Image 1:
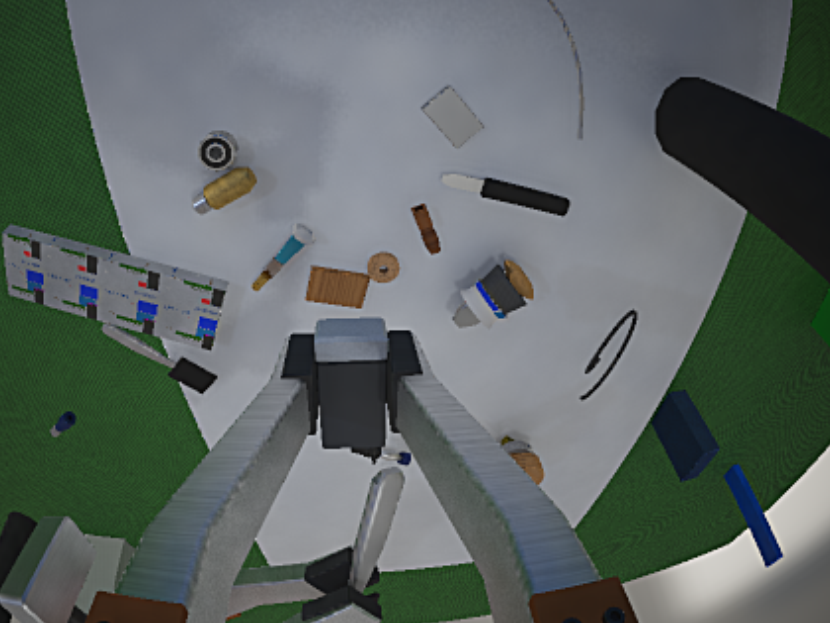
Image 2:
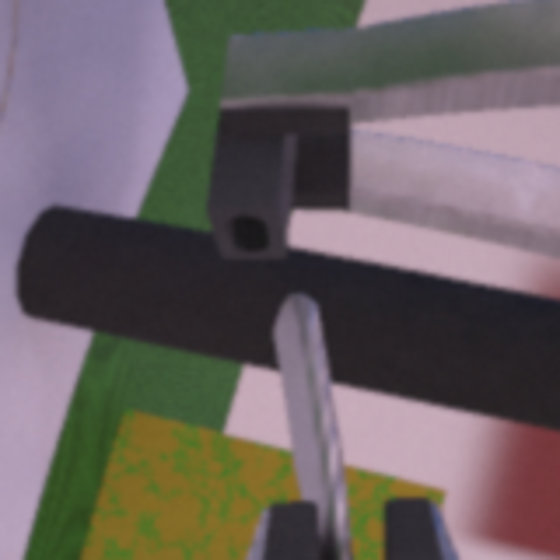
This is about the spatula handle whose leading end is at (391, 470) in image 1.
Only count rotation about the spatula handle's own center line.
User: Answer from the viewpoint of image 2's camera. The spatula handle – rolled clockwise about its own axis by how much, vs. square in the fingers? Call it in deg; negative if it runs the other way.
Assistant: 28
